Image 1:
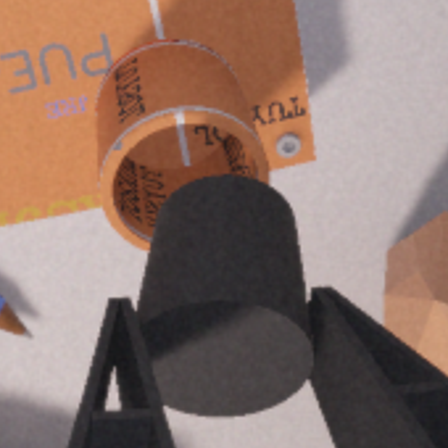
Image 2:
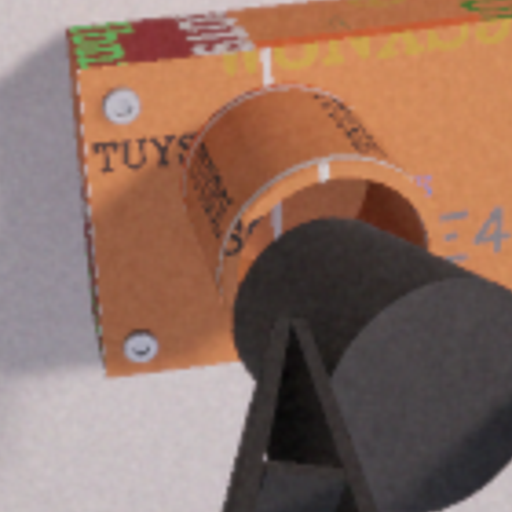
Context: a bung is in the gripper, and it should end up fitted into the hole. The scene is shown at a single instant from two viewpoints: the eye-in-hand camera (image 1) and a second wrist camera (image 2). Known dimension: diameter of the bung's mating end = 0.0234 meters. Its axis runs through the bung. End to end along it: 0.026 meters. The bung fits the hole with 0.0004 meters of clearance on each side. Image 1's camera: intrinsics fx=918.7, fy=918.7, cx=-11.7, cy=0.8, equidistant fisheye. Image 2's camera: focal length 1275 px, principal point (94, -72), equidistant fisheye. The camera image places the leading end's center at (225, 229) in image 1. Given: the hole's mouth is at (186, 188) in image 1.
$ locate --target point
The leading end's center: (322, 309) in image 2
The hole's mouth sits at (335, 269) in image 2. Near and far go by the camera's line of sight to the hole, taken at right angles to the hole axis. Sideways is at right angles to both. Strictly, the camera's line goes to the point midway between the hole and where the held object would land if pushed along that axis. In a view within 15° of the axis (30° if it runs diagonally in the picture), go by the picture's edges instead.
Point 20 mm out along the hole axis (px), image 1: (200, 261)
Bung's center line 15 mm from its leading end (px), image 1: (222, 300)
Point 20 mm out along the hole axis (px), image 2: (385, 351)
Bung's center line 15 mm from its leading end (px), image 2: (384, 358)
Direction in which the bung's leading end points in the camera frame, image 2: [-0.26, -0.07, 0.96]
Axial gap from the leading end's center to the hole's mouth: 11.4 mm
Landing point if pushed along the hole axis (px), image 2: (297, 264)
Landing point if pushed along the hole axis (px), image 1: (215, 189)
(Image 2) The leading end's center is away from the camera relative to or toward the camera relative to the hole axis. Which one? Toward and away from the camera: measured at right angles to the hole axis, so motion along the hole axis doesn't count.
Toward
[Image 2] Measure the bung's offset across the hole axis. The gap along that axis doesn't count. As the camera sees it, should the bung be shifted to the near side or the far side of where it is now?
the far side
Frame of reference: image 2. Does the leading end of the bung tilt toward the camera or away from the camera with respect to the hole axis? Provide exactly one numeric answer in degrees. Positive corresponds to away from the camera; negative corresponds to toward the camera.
1
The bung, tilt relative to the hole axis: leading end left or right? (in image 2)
Left
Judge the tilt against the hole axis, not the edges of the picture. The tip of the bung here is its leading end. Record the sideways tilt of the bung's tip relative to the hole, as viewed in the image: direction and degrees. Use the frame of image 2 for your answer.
Left, 12°
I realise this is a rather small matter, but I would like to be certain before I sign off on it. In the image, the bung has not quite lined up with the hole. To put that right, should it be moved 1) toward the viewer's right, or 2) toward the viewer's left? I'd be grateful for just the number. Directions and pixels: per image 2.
1
